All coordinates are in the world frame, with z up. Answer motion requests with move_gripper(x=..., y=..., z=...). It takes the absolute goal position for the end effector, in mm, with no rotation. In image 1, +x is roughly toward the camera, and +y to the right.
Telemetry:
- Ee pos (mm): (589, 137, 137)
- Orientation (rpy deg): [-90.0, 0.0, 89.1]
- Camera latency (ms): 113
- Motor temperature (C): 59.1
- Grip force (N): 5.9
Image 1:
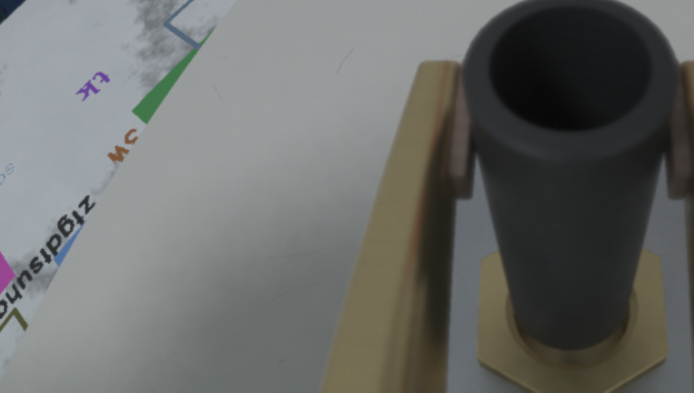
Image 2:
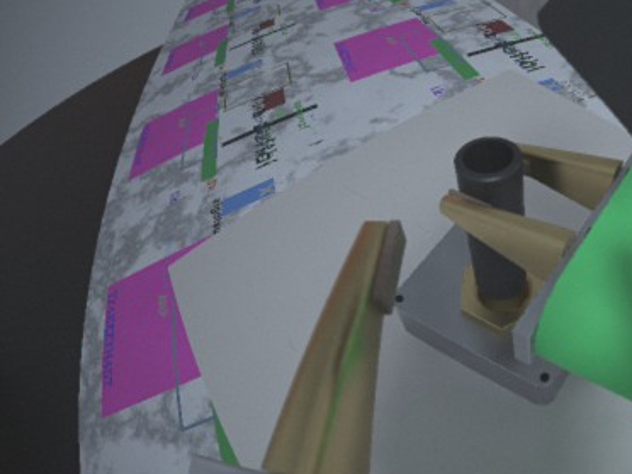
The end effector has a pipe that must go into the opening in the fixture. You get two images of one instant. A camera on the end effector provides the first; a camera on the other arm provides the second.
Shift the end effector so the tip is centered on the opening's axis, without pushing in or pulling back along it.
move_gripper(x=589, y=137, z=137)
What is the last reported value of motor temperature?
59.1 C
